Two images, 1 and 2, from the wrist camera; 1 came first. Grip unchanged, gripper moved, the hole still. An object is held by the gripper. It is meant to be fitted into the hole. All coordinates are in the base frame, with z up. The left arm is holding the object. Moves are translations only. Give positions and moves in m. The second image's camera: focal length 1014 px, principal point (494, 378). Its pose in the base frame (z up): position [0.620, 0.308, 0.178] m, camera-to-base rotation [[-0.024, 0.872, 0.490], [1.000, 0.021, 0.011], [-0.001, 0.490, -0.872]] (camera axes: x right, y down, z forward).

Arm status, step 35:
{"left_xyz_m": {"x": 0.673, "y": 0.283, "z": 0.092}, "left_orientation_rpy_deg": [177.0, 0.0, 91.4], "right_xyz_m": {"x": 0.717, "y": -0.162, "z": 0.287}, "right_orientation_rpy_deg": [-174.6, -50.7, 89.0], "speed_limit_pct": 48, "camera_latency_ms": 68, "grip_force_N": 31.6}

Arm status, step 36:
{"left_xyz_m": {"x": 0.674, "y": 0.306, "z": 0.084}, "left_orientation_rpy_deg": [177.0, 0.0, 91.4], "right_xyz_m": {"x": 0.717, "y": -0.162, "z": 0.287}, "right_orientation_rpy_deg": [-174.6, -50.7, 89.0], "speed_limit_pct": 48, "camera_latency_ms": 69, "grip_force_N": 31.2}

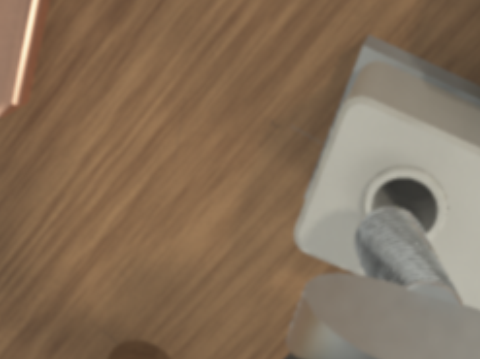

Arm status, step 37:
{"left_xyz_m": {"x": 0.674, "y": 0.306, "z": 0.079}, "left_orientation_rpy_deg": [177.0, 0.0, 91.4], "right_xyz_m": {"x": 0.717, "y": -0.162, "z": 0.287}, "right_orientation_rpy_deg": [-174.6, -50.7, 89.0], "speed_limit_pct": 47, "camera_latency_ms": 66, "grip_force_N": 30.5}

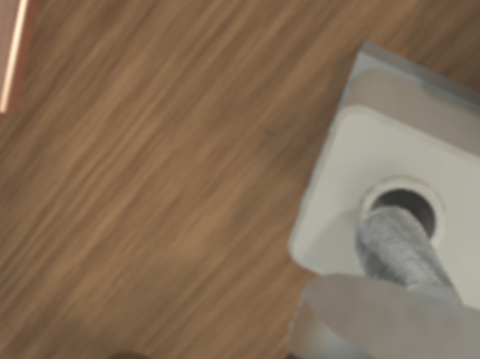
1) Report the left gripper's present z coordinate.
0.079

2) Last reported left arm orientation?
[177.0, 0.0, 91.4]
